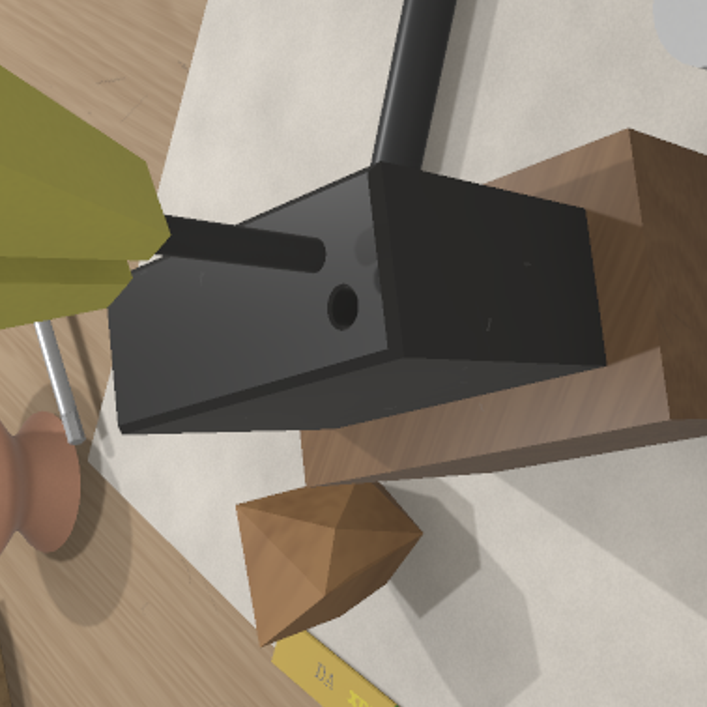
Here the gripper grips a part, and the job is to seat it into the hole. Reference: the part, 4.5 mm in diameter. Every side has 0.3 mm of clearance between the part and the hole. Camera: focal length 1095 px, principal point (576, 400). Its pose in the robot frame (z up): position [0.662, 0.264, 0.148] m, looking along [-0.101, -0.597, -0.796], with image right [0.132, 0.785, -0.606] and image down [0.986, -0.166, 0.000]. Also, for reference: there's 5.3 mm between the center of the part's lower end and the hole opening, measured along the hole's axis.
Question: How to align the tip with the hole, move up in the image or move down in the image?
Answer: down
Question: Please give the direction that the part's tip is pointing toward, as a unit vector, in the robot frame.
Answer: [0.00, 0.00, -1.00]
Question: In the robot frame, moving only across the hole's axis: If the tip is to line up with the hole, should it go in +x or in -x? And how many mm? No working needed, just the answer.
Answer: 6 mm +x
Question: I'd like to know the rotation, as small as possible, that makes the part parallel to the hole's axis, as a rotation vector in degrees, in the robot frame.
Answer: [0, 0, 0]
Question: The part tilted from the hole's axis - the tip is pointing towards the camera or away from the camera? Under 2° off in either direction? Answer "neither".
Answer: neither
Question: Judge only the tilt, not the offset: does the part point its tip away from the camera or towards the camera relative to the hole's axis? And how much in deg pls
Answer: 0°
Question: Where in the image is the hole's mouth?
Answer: (342, 307)
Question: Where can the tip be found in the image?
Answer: (314, 255)
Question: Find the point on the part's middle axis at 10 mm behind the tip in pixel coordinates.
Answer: (246, 246)
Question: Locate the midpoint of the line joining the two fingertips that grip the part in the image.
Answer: (133, 237)
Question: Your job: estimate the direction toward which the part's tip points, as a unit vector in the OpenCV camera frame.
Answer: [0.60, 0.00, 0.80]
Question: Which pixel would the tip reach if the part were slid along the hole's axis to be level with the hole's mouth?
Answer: (346, 259)
